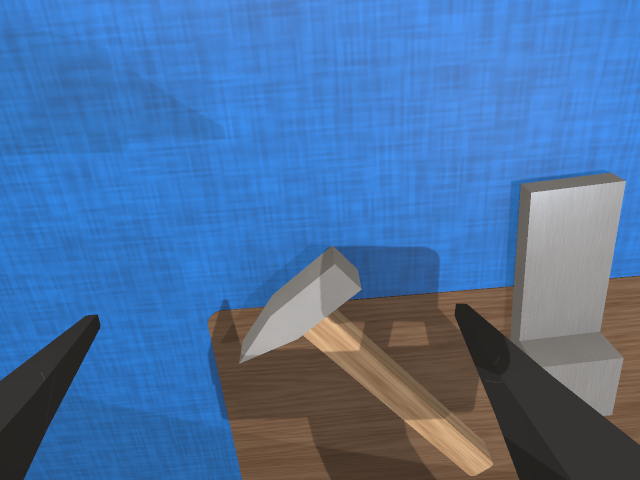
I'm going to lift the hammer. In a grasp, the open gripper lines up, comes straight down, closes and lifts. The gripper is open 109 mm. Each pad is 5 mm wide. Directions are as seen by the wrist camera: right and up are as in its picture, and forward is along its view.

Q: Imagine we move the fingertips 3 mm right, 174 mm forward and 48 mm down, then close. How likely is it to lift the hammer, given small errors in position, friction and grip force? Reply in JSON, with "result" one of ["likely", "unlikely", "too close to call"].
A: {"result": "too close to call"}
